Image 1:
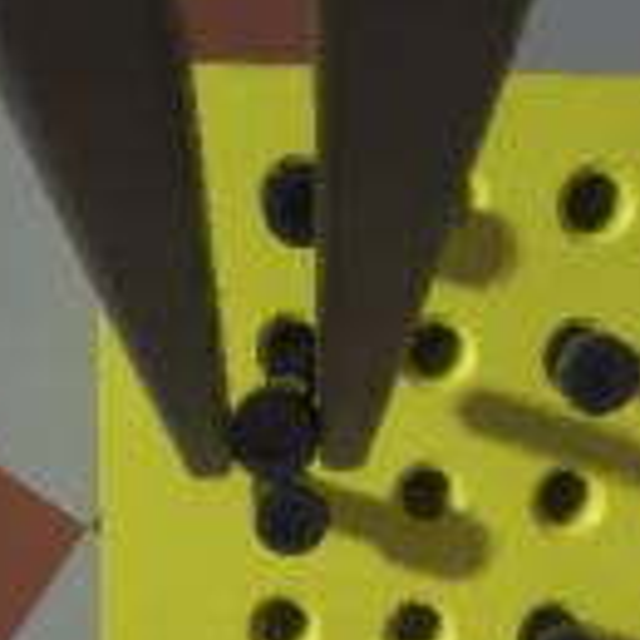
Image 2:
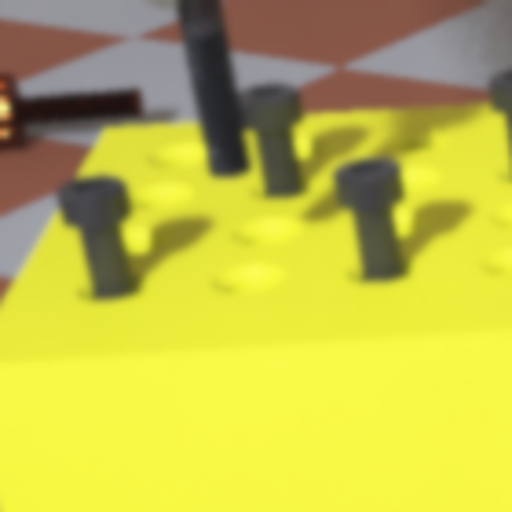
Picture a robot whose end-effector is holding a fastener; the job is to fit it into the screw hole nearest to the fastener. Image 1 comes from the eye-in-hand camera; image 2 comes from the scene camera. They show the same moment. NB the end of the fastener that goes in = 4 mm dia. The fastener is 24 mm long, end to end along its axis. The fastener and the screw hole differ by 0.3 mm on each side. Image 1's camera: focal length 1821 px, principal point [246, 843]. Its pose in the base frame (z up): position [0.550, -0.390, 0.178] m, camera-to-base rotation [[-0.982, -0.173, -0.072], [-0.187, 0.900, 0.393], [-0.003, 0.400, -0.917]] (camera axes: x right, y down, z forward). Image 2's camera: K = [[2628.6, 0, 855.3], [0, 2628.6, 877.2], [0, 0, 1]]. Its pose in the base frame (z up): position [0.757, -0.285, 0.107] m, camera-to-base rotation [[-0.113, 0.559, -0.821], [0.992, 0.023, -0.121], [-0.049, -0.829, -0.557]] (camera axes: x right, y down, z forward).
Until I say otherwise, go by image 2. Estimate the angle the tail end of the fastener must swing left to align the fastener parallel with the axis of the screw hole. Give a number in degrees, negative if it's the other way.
0

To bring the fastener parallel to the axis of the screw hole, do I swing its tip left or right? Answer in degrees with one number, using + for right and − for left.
0

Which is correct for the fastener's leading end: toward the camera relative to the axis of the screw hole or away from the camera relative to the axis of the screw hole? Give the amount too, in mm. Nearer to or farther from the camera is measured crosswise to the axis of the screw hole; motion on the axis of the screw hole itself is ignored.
0 mm

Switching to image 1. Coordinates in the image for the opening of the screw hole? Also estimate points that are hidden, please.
[294, 349]

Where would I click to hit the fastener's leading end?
[295, 372]

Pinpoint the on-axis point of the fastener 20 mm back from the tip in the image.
[278, 423]

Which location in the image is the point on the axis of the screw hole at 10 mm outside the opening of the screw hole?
[296, 369]

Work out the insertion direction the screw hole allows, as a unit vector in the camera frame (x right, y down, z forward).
[0.00, -0.40, 0.92]

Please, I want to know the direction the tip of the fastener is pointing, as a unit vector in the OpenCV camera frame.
[0.08, -0.41, 0.91]

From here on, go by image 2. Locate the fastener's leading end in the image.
[230, 171]

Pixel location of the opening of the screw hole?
[248, 279]

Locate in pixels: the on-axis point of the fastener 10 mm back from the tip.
[209, 58]

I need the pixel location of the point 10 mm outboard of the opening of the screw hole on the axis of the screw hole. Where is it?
[227, 169]

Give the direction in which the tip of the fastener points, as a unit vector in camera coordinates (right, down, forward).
[0.03, 0.78, 0.62]

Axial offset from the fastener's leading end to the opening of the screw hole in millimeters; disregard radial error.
10 mm

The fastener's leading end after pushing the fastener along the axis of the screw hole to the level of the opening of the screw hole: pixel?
[250, 279]

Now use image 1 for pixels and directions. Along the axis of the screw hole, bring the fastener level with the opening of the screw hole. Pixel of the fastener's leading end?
[293, 353]
